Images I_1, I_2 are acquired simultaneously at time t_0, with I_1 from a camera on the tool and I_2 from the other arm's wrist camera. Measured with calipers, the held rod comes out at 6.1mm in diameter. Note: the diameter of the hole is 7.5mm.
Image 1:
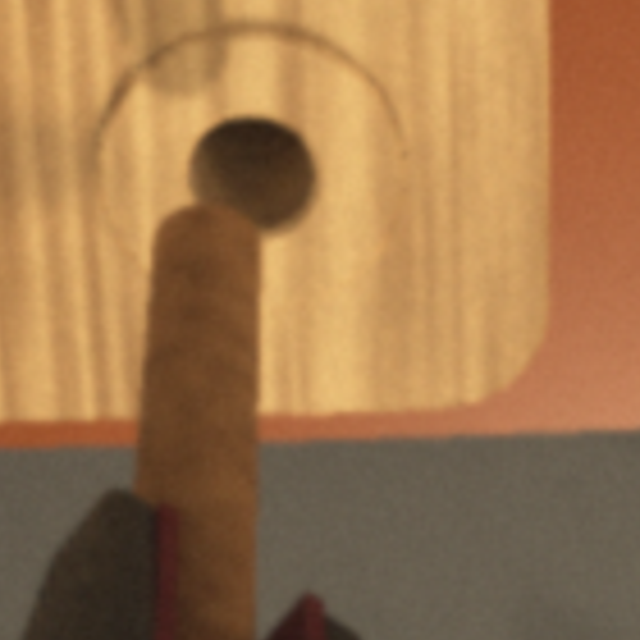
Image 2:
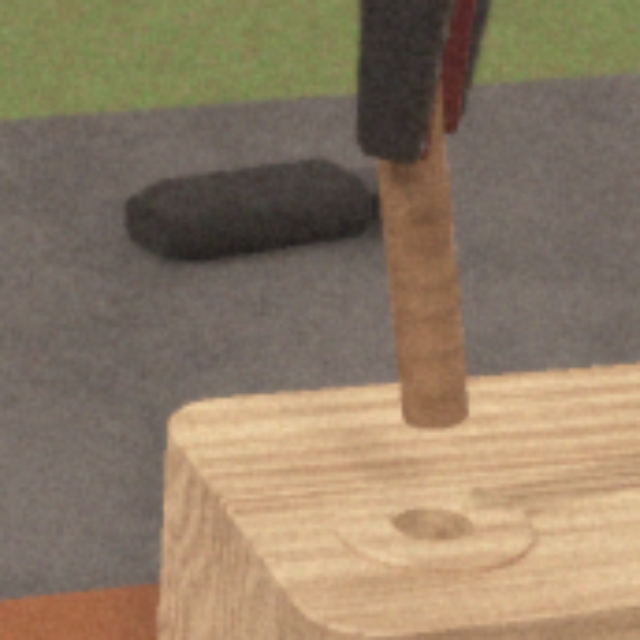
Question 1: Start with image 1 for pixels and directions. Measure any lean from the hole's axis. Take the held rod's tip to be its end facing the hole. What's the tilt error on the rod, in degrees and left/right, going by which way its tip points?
1.8° left
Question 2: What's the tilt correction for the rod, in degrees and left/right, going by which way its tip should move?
1.8° right
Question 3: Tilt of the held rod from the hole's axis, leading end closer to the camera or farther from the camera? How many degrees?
10.0 deg closer
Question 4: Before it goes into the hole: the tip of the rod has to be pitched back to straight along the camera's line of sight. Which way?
Away from the lens
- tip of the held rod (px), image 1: [207, 248]
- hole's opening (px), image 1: [250, 177]
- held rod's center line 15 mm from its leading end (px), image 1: [198, 424]
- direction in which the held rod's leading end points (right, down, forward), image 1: [-0.04, -0.57, 0.82]
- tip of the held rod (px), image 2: [436, 414]
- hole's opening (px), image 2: [434, 520]
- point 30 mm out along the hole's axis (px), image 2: [461, 207]
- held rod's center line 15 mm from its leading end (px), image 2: [421, 262]
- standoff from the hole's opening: 10 mm
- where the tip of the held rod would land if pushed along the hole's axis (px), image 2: [428, 511]
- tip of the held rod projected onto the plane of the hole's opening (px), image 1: [215, 175]
